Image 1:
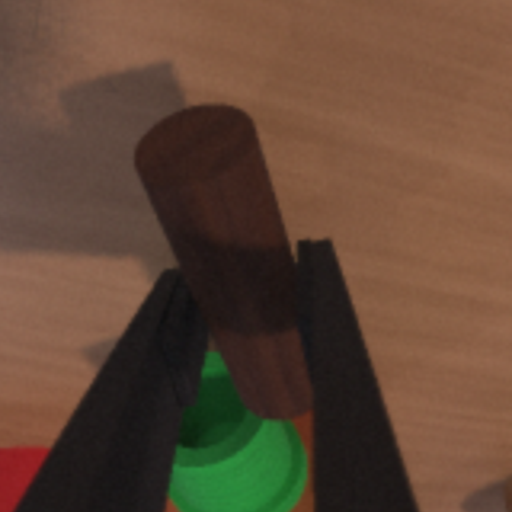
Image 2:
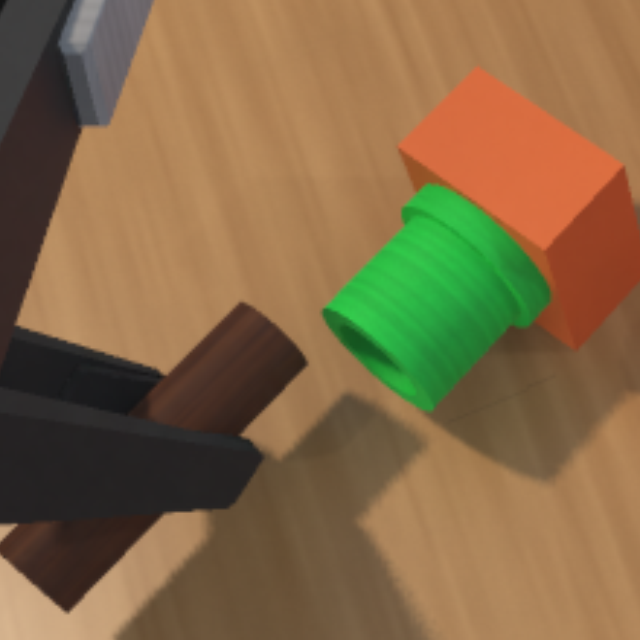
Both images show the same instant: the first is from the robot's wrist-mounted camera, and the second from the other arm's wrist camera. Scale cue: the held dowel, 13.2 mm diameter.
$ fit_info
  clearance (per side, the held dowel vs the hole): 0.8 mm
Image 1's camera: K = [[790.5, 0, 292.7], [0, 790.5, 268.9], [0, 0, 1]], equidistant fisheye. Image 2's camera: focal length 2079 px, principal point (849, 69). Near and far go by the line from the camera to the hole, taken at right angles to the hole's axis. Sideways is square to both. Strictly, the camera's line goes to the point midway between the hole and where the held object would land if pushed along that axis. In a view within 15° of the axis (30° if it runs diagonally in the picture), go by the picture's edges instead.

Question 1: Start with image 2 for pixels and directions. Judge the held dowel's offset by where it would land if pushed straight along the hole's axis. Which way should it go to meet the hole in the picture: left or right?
Right
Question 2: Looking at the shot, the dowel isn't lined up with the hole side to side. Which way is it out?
Left
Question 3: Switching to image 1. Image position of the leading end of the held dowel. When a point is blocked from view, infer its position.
(283, 381)
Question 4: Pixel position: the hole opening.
(201, 407)
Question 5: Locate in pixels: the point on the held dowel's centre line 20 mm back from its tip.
(250, 295)
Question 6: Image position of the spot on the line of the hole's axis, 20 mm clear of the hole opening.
(160, 330)
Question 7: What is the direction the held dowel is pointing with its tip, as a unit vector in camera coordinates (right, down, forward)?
[0.20, 0.65, 0.73]
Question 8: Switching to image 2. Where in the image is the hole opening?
(377, 360)
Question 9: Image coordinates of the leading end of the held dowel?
(273, 333)
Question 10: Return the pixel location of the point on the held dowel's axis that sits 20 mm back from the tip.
(169, 439)
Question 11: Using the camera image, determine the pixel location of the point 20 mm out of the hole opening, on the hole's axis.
(275, 466)
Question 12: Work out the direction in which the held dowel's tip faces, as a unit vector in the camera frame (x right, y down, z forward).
[0.60, -0.68, 0.42]
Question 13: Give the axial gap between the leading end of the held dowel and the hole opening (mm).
6.2
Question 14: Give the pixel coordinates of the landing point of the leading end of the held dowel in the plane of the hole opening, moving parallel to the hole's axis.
(304, 302)
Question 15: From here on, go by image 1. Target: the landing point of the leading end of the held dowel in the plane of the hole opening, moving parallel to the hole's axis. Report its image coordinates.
(291, 403)
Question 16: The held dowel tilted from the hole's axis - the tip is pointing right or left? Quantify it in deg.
0°
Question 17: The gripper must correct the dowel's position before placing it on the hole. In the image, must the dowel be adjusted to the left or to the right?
To the left
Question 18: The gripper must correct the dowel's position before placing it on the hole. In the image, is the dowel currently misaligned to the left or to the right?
To the right
